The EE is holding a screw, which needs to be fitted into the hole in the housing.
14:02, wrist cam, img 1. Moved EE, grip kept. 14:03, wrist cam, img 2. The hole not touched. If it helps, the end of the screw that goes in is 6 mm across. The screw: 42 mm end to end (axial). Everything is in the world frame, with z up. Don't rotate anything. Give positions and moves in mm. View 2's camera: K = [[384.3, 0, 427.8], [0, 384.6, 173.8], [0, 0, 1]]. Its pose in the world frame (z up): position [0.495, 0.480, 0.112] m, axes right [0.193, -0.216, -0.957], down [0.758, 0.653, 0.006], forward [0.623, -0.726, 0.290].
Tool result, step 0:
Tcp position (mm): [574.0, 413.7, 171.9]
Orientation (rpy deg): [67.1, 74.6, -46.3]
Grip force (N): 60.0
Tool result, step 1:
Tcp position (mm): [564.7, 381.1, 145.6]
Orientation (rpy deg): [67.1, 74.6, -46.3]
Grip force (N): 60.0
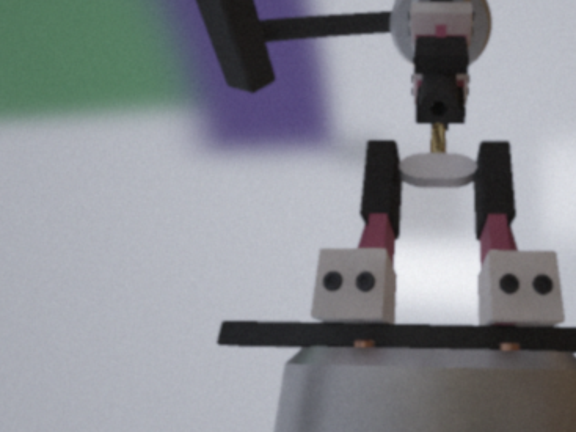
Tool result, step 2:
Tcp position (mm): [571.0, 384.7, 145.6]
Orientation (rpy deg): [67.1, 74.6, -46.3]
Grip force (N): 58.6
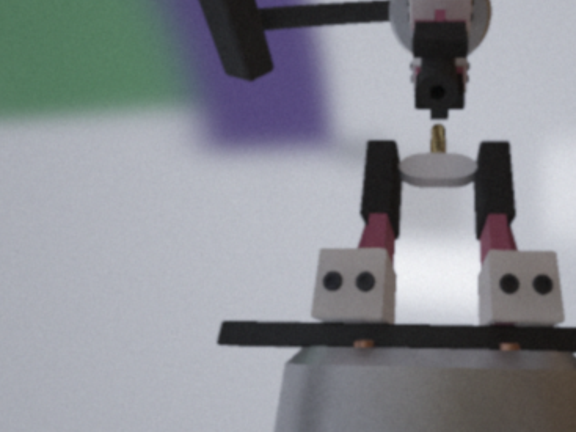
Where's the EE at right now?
[571.0, 384.7, 145.6]

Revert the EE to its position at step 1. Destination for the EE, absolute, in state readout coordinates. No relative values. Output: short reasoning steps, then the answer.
Now at [571.0, 384.7, 145.6]
Move by [-6.3, -3.6, 0.0]
x: 571.0 - 6.3 = 564.7
y: 384.7 - 3.6 = 381.1
z: 145.6 + 0.0 = 145.6
=> [564.7, 381.1, 145.6]
